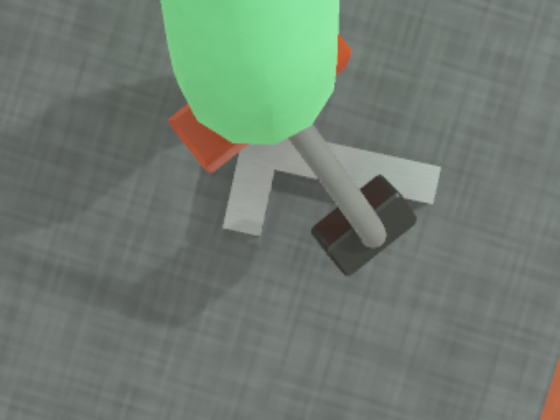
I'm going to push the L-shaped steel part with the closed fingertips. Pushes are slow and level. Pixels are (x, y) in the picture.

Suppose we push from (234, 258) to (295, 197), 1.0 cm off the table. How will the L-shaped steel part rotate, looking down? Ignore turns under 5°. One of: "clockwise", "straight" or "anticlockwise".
straight
